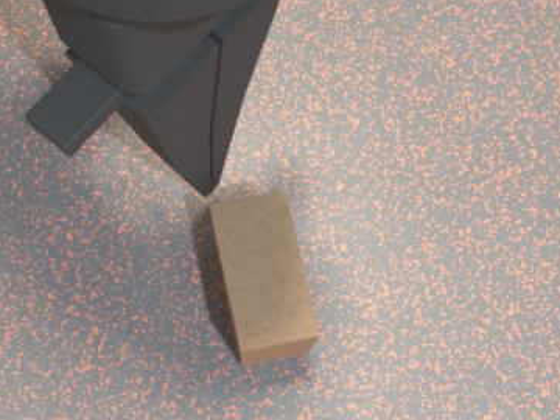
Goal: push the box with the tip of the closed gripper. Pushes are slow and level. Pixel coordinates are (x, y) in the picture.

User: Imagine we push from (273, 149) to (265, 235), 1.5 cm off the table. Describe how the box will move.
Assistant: It slides along with almost no turn.
